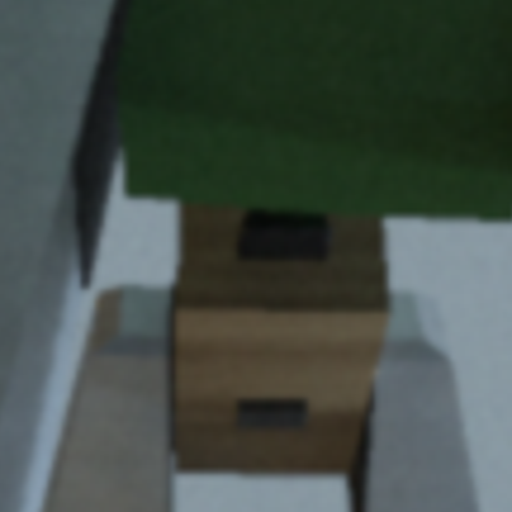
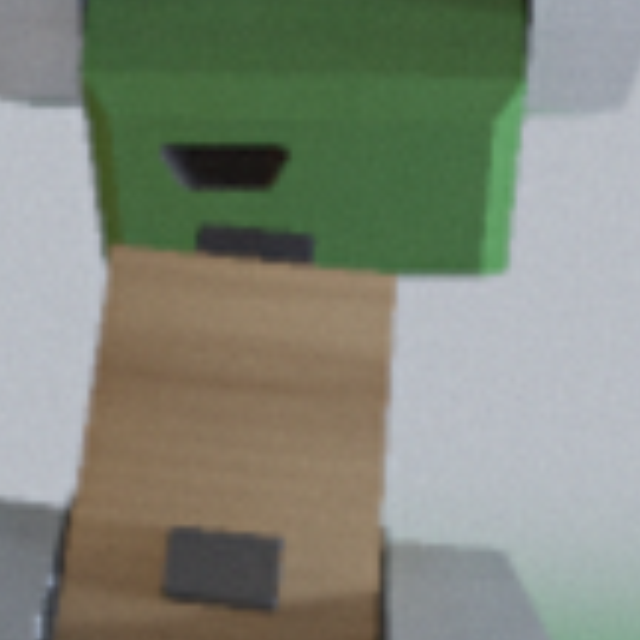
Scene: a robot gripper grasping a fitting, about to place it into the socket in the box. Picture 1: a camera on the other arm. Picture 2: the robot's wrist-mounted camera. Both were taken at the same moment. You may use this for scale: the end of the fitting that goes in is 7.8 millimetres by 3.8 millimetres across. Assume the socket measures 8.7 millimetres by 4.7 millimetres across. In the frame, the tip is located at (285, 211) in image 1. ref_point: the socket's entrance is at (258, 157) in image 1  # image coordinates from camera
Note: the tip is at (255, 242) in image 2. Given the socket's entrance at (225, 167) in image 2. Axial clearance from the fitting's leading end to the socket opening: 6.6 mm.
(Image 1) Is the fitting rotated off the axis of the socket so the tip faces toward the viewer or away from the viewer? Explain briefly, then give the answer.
Tip at (285, 211)
30 mm back along its center line: (267, 361)
If it were straight, that would be at (278, 399)
The difference has a component of 35.9 px away from the viewer
At about 8.44 px/mm, that's 35.9 / 8.44 = 4.3 mm
Its back end leans asin(4.3 / 30) = 8° that way, so its tip points toward the viewer
=> toward
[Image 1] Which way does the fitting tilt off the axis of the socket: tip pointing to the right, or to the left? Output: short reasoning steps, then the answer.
Tip at (285, 211)
30 mm back along its center line: (267, 361)
If it were straight, that would be at (278, 399)
The difference has a component of 12.3 px to the left
At about 10.44 px/mm, that's 12.3 / 10.44 = 1.2 mm
Its back end leans asin(1.2 / 30) = 2° that way, so its tip points to the right
=> right
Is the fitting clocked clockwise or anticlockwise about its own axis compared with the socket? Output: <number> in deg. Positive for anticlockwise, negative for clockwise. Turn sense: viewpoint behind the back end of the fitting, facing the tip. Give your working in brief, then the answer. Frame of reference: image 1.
Across its tip, its midline runs from (239, 210) to (331, 212)
Matched to the socket, that would run from (240, 207) to (331, 216)
So it's rolled about 5° clockwise
=> -5
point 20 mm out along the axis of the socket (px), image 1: (255, 299)
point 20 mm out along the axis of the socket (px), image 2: (207, 413)
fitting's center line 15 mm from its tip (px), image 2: (234, 449)
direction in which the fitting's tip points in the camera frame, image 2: [0.08, -0.78, 0.62]
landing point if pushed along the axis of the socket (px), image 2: (260, 165)
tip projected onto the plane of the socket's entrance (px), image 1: (287, 161)
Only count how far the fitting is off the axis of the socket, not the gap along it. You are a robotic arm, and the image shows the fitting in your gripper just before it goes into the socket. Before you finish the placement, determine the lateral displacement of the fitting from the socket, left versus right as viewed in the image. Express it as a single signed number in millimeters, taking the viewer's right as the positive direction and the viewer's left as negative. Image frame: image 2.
+2.4 mm
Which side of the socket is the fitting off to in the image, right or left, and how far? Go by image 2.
Right, 2.4 mm
